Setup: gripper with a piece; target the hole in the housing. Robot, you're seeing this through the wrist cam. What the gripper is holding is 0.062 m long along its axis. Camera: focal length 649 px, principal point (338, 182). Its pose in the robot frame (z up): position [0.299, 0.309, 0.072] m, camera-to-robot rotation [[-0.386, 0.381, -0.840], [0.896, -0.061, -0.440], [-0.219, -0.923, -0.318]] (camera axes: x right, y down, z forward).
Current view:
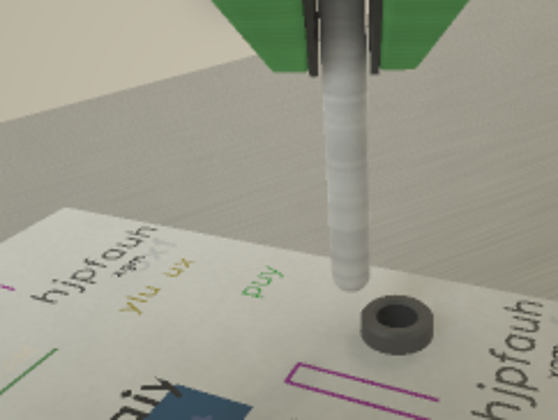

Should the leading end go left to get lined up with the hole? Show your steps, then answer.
Leading end at (351, 288), hole at (396, 313)
Gap along the axis ≈ 2.5 mm
Pushed straight in, it lands at (352, 308)
Its miss has a component of 44.9 px left
Scale that way ≈ 9.37 px/mm
Offset = 44.9 / 9.37 = 4.8 mm
So: No
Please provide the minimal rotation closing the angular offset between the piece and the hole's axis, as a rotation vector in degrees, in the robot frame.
[0, -2, 0]
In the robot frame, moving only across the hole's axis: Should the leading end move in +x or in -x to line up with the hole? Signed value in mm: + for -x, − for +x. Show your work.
Move right ≈ 4.8 mm, along [-0.34, 0.92, -0.20]
Move away from the camera ≈ -0.9 mm, along [-0.94, -0.34, 0.07]
x: 4.8 × -0.34 + -0.9 × -0.94 = -0.8 mm
So: +0.8
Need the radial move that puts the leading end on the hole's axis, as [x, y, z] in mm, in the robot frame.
[-0.8, 4.7, -1.0]
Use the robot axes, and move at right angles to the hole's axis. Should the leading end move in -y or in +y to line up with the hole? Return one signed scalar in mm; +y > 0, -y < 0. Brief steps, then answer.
Move right ≈ 4.8 mm, along [-0.34, 0.92, -0.20]
Move away from the camera ≈ -0.9 mm, along [-0.94, -0.34, 0.07]
y: 4.8 × 0.92 + -0.9 × -0.34 = 4.7 mm
So: +4.7
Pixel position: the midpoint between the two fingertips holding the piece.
(343, 49)
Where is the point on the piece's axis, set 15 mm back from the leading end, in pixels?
(347, 158)
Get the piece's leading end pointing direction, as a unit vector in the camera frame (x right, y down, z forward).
[0.04, 0.90, 0.43]
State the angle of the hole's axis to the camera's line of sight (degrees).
55
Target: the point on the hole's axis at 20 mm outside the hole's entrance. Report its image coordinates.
(398, 135)
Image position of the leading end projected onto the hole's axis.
(397, 293)
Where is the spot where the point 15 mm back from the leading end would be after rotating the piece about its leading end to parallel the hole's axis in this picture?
(348, 157)
